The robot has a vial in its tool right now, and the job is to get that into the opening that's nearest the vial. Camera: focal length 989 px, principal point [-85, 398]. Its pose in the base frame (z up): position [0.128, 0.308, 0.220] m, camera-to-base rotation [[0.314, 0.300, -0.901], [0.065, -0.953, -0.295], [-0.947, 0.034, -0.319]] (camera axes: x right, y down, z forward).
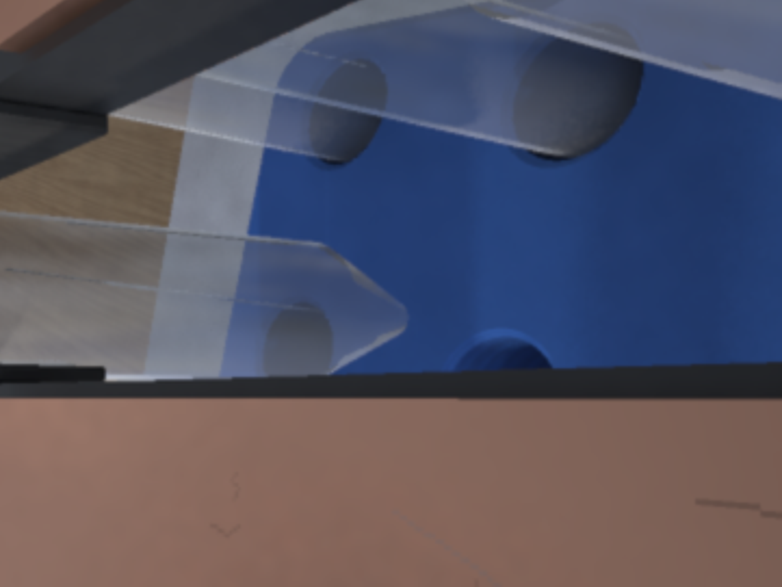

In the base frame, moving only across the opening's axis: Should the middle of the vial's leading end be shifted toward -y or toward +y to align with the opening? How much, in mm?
-y, 11.1 mm

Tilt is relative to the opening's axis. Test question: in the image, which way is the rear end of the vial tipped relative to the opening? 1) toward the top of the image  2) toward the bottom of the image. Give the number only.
2

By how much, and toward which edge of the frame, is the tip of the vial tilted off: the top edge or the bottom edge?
3.2° toward the top edge

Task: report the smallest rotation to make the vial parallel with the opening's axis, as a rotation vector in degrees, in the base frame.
[-2, -4, 0]

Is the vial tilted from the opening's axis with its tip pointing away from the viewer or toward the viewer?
away

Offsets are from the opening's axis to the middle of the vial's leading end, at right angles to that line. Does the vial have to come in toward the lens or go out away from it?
out

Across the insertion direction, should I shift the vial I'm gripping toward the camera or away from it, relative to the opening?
I should shift it away from the camera.

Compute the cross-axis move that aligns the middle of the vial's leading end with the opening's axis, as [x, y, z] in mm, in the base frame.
[-9.0, -11.1, 1.1]
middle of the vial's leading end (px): [393, 318]
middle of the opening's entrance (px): [492, 399]
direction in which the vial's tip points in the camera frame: [0.92, 0.01, 0.40]
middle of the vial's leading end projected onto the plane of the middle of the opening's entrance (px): [572, 342]
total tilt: 5.0°
